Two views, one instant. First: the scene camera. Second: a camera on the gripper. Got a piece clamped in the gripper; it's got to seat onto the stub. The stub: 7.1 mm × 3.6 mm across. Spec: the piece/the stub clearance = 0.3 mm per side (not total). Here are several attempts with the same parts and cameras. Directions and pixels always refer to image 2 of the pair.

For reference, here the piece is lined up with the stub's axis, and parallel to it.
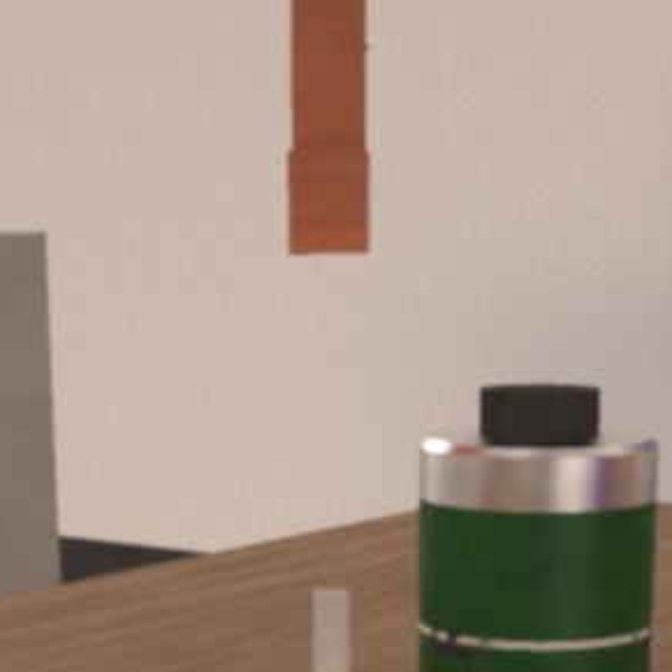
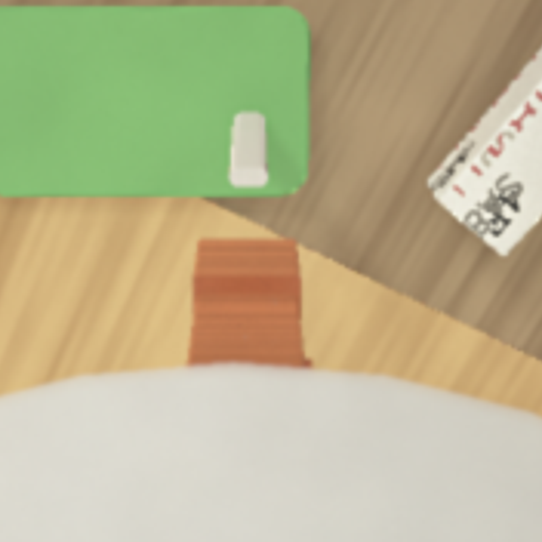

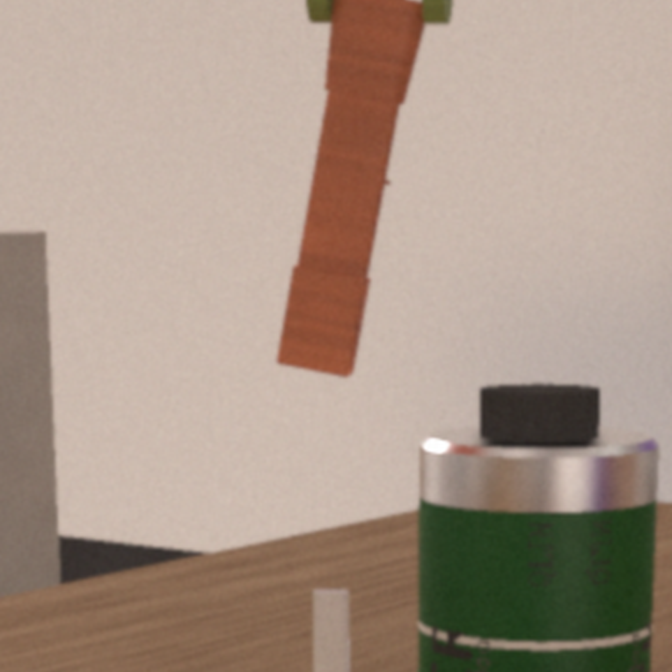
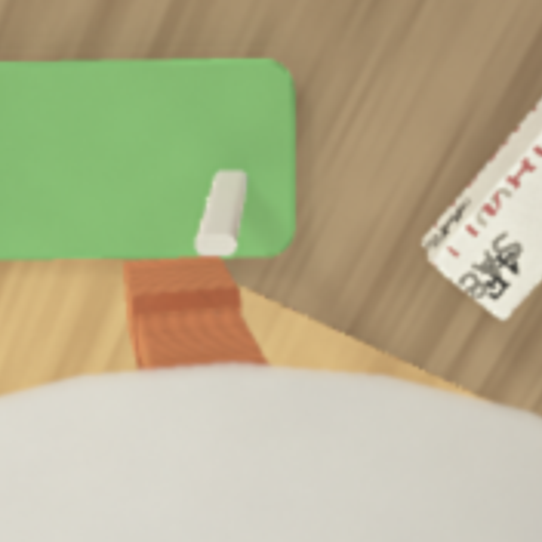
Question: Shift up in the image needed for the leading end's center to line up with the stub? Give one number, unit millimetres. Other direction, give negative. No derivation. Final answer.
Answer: -3.2
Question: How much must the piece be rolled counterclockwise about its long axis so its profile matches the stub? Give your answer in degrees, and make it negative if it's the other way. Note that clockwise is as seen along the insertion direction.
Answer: -1
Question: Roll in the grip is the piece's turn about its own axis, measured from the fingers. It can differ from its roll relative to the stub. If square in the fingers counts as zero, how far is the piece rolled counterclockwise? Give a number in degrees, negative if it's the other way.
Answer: 2
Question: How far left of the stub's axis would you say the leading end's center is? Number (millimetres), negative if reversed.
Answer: 3.4
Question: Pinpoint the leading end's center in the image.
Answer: (174,294)
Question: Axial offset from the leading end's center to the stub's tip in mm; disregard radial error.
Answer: 41.7 mm

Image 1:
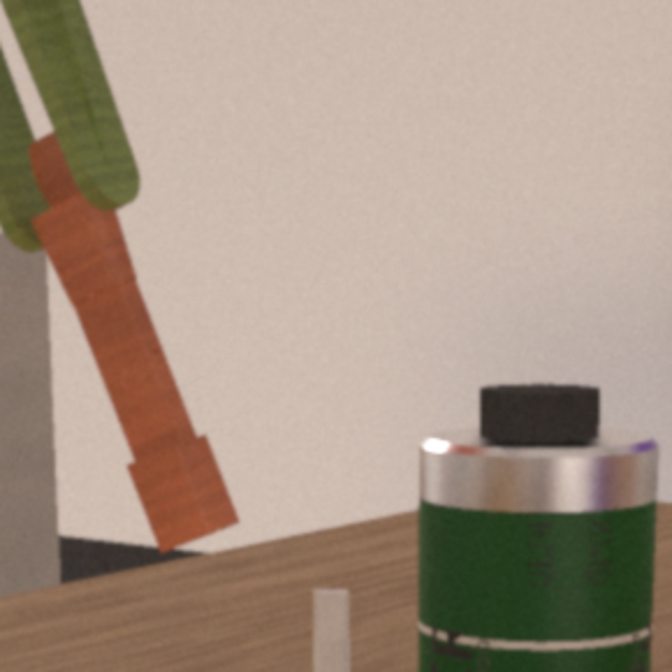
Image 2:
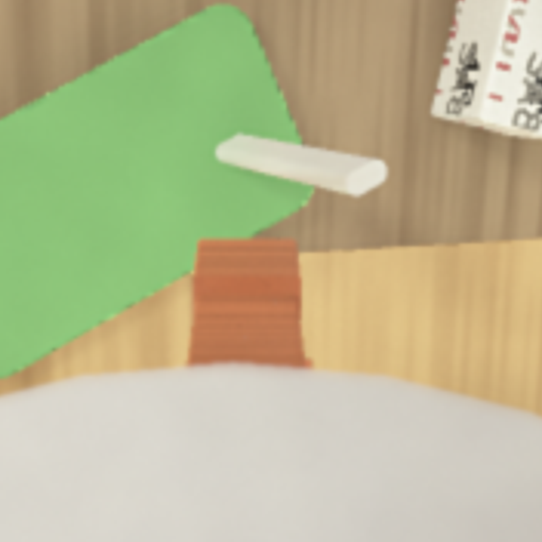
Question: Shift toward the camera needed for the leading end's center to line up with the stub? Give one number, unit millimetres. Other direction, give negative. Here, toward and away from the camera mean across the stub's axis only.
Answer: -17.8
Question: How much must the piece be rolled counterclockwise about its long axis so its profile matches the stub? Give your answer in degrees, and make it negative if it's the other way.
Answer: 25
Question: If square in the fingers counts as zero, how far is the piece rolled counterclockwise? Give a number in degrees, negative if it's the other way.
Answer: 0
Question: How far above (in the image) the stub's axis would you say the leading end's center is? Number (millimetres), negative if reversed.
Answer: -18.1
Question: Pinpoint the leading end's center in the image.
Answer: (247,274)
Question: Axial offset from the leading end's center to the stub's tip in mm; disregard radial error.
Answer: 9.9 mm
